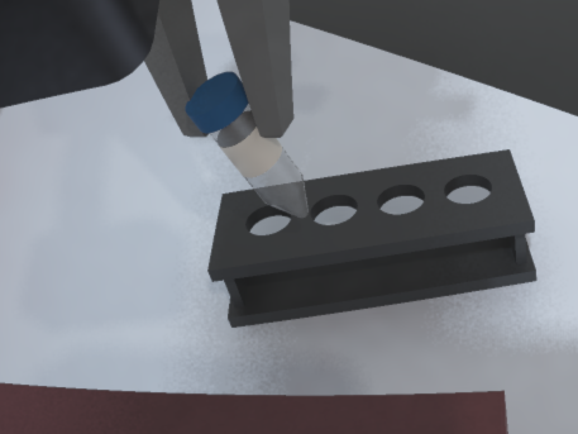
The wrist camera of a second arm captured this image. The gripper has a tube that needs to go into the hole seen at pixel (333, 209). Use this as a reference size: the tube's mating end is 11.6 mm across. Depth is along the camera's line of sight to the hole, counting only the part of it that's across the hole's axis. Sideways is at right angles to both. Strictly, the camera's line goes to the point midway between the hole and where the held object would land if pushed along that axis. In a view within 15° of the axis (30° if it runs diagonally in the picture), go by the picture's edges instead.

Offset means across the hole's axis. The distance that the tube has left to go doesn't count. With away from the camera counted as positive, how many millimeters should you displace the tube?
17.4 mm
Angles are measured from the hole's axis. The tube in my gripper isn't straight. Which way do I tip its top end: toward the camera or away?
Away from the camera.
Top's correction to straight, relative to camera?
3° away from the camera.
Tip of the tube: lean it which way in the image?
Left
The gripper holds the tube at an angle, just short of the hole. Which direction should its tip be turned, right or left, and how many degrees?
Left, 18 degrees
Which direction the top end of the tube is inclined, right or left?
It is inclined to the left.
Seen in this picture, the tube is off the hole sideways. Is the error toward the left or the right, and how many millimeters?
Toward the left, 8.1 mm
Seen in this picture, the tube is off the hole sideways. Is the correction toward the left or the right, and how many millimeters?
Toward the right, 8.1 mm
